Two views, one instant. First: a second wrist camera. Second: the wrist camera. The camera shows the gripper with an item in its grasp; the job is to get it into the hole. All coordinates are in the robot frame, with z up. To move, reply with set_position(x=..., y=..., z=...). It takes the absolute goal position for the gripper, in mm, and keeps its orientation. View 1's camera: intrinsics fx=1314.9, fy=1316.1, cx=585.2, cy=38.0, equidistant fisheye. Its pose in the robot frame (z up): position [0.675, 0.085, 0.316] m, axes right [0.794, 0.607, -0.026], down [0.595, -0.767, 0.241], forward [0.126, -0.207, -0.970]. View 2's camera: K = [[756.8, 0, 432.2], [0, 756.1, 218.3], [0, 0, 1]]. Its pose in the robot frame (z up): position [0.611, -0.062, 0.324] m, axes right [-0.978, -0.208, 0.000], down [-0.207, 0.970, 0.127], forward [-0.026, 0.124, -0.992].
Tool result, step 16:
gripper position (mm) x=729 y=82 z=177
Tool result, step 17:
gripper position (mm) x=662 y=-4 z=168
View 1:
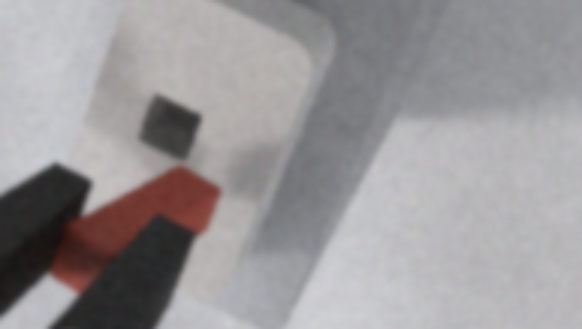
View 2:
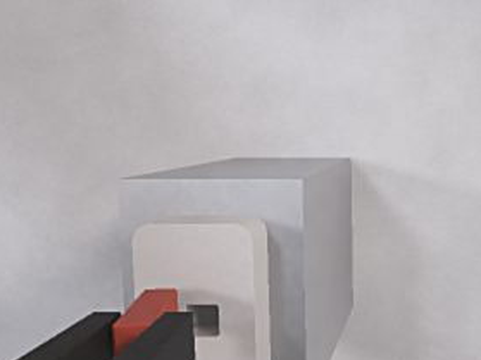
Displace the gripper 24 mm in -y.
set_position(x=662, y=-28, z=168)
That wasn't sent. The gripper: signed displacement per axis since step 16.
x=-67 y=-86 z=-9
